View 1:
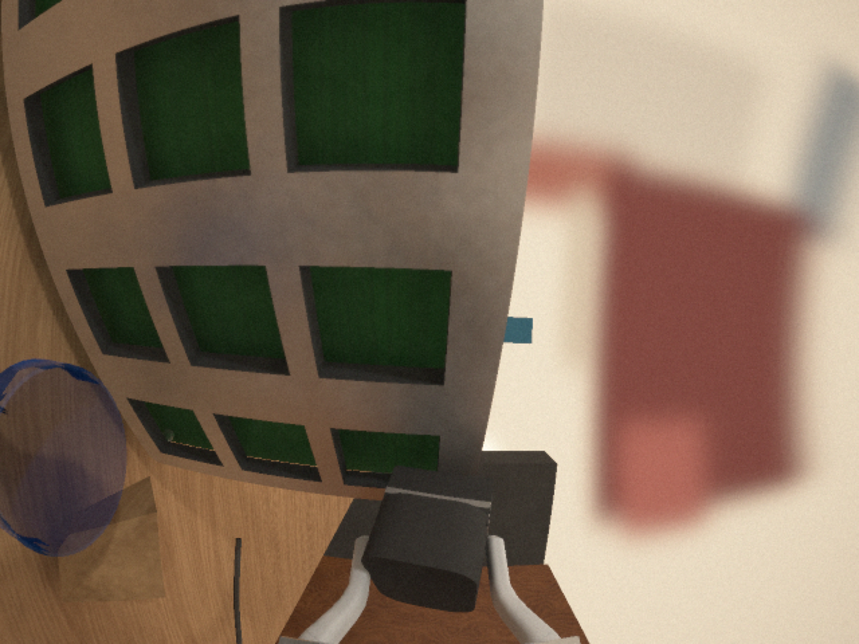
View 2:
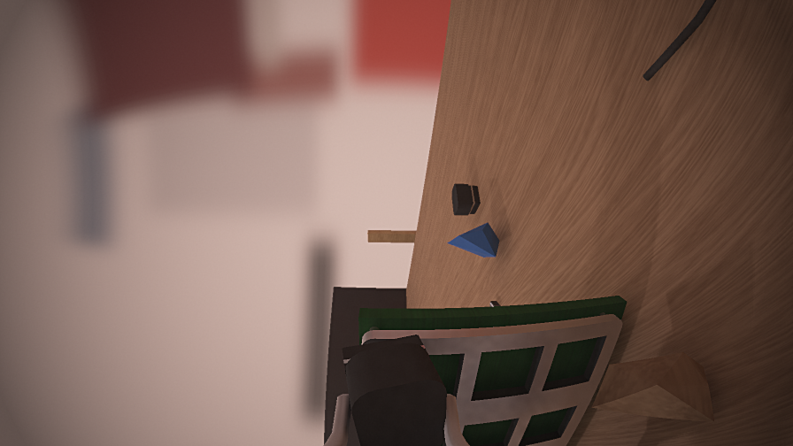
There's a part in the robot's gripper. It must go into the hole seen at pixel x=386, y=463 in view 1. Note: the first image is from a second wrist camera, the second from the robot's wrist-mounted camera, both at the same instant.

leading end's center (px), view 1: (445, 496)
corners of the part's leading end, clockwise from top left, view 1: (398, 465), (491, 478), (487, 521), (408, 509)
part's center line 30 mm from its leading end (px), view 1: (425, 576)
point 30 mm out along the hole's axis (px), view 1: (376, 548)
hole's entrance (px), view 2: (425, 381)
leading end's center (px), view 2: (383, 367)
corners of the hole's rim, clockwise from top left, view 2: (391, 355), (464, 353), (455, 402), (390, 404)
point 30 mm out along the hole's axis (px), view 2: (434, 429)
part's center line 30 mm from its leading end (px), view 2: (399, 418)
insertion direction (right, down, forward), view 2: [-0.04, -0.25, 0.97]
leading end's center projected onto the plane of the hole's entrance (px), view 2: (383, 362)
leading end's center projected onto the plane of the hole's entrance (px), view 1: (446, 486)
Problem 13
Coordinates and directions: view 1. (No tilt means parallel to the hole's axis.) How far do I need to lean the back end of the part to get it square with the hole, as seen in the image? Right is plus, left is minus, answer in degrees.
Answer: 10.8°
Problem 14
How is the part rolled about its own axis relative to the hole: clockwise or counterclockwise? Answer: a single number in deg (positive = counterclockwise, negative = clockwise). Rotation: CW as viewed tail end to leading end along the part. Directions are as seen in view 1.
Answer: 5.9
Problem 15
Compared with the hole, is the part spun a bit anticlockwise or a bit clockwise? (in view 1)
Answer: anticlockwise
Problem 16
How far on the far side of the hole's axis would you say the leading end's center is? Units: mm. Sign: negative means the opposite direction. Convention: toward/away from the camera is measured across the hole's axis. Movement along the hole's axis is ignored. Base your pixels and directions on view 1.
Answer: 11.9
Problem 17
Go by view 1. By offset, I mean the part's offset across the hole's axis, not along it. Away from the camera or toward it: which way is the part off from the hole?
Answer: away
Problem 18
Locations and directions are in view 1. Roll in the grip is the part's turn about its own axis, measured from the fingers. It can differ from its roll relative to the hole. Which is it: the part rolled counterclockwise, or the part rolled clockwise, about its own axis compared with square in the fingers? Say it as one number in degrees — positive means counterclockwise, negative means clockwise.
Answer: 4.2
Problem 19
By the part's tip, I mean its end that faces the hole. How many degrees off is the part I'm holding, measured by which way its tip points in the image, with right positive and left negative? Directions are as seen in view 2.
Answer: -10.8°
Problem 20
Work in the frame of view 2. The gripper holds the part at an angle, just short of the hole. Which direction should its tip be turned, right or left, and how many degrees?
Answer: Right, 10.8 degrees
